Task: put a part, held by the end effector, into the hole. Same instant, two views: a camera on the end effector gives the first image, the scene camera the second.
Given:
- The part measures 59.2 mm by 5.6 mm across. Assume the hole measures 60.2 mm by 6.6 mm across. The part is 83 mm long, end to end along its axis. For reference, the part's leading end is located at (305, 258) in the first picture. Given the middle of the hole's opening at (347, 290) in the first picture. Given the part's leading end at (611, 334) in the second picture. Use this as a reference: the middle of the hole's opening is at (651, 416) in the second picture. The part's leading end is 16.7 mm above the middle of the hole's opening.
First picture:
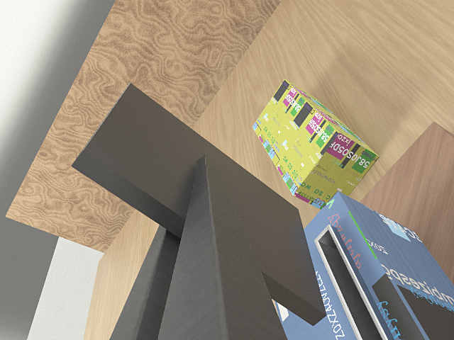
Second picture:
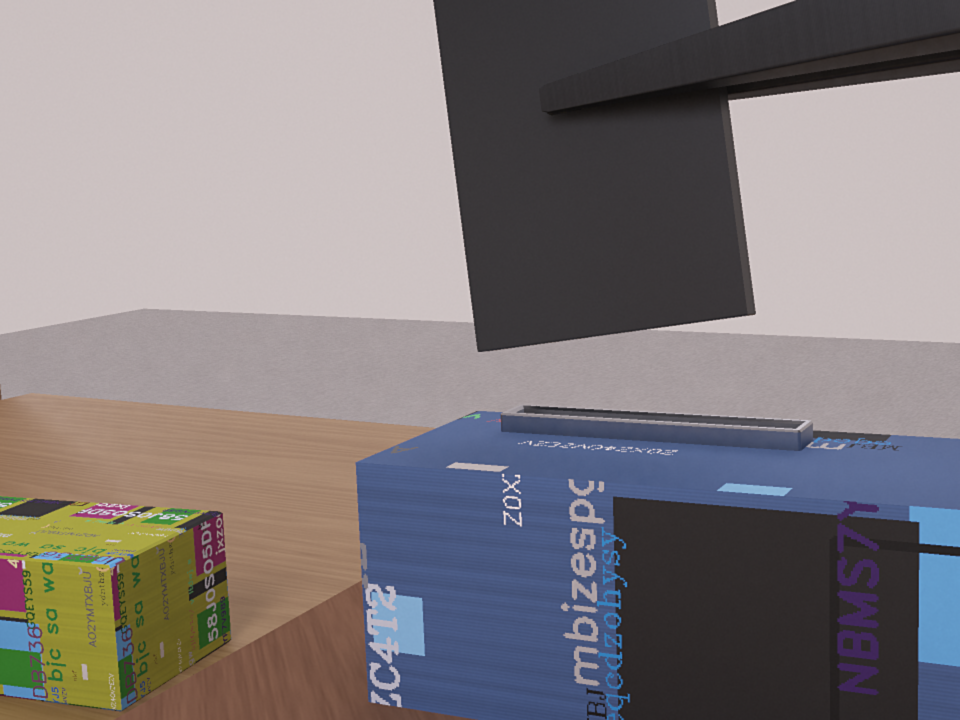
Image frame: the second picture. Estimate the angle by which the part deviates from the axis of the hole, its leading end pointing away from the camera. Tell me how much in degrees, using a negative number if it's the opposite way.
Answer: -9
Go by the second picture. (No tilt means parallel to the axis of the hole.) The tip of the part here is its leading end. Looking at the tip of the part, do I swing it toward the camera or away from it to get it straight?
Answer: Away
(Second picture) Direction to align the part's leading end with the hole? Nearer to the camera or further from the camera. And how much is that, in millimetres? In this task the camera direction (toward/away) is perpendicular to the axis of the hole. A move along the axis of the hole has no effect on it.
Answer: Nearer, 2.6 mm
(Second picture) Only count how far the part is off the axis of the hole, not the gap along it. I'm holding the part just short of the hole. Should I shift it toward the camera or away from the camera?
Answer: I should shift it toward the camera.
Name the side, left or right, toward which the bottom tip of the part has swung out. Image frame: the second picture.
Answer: right
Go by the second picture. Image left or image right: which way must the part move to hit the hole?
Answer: Image right
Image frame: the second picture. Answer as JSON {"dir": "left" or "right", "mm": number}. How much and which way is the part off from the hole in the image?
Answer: {"dir": "left", "mm": 7.7}
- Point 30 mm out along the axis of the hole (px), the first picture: (281, 261)
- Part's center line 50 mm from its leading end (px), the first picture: (192, 178)
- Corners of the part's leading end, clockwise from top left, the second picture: (477, 352), (747, 315), (756, 314), (489, 351)
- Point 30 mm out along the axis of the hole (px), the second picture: (648, 269)
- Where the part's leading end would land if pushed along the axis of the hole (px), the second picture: (613, 414)
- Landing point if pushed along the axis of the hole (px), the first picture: (339, 274)
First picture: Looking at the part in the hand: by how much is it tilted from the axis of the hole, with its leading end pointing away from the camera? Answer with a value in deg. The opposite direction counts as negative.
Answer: -4
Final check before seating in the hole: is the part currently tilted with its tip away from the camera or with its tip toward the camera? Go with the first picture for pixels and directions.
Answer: It is tilted with its tip 4° toward the camera.
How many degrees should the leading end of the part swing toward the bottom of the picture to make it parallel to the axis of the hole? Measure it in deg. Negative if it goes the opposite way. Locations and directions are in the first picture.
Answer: -10
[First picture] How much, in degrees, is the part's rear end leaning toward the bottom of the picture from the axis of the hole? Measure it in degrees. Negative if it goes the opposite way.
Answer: -10
